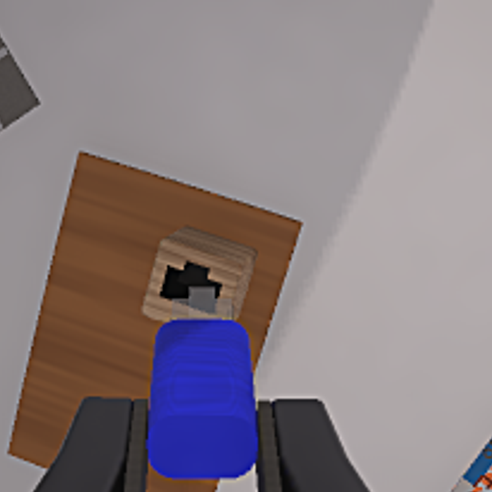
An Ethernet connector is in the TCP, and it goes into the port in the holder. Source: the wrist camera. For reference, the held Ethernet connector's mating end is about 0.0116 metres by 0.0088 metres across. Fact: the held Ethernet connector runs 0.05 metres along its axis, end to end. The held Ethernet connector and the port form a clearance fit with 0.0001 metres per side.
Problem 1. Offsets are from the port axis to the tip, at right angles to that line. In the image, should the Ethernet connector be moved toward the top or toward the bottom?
Top

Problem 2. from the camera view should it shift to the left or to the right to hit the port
to the left

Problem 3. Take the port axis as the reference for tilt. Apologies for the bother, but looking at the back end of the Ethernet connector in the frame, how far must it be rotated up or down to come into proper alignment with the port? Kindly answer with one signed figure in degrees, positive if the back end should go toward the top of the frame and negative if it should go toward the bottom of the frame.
+11°

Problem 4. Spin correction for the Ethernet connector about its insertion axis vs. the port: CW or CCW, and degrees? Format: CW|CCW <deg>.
CW 14

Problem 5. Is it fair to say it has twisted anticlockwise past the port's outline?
Yes

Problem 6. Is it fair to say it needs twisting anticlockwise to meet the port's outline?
No

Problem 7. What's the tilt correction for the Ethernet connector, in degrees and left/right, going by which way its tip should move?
13° right

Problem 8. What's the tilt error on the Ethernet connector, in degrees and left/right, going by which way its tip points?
13° left

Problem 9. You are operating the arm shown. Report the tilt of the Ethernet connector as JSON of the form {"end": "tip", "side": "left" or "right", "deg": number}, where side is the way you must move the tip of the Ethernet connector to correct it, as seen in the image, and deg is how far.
{"end": "tip", "side": "right", "deg": 13}
